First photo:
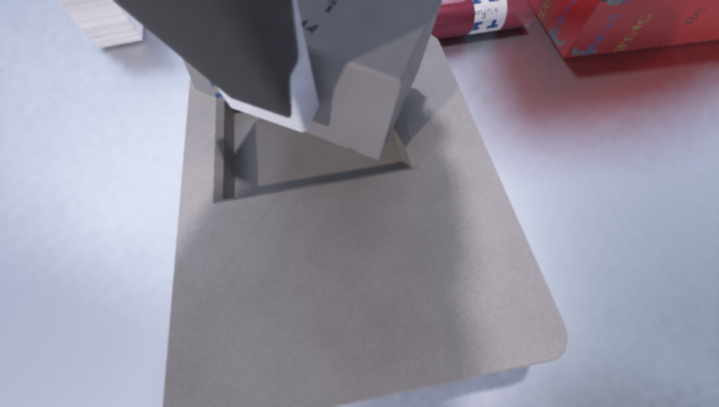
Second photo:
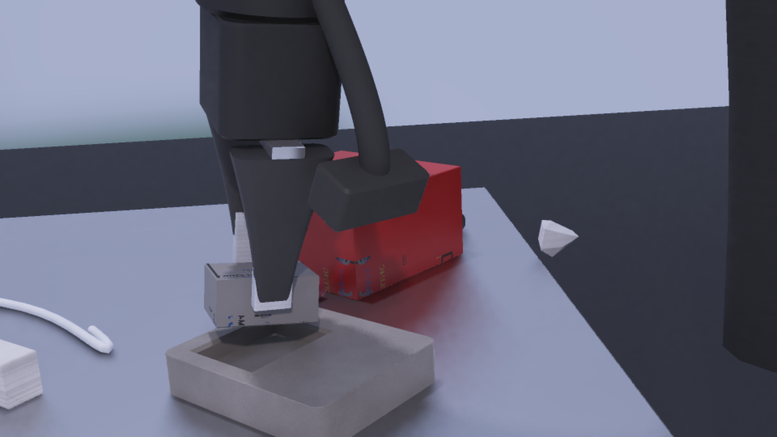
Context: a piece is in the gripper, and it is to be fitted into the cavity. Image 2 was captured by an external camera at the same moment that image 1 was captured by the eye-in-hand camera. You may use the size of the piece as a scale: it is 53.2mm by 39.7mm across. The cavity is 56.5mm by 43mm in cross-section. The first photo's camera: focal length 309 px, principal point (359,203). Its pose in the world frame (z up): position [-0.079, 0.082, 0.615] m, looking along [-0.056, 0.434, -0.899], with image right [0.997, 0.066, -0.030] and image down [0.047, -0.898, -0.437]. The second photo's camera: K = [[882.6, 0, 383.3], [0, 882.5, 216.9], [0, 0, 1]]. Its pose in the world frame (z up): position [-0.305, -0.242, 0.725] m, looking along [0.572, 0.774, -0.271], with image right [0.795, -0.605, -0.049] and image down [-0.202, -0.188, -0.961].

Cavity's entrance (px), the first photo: (309,122)
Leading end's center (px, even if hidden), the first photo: (316,80)
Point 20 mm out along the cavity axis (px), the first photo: (296,72)
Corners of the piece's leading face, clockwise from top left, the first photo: (269,18), (415,71), (376,159), (200,90)
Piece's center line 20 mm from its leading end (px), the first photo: (316,12)
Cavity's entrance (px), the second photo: (262,340)
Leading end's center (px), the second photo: (259,316)
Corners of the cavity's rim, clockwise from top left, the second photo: (194,350), (272,315), (328,331), (251,370)
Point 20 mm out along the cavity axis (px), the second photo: (259,305)
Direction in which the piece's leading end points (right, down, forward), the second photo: [-0.04, 0.99, 0.14]
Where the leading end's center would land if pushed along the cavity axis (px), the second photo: (261,335)
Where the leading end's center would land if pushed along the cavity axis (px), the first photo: (321,107)

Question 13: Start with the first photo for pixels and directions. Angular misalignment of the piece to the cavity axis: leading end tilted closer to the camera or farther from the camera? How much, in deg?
0°

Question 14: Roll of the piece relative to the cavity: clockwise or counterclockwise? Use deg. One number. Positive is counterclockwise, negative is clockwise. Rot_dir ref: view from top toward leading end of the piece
-31

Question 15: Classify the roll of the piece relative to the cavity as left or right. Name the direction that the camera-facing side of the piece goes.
Left

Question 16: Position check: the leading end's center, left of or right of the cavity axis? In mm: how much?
Right, 5.0 mm

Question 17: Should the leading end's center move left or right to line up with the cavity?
Left

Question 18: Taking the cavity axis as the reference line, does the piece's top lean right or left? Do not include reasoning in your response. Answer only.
Right

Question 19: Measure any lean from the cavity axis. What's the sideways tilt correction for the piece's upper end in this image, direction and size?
Left, 9°

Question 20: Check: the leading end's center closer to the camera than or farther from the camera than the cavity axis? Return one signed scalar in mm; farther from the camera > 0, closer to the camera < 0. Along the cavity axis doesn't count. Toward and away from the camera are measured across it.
+5.4

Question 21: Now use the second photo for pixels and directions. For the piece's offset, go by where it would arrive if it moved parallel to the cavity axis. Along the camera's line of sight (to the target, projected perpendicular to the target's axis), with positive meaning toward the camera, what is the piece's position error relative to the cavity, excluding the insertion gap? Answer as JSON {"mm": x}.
{"mm": -7.3}

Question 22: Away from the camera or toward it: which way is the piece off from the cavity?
away
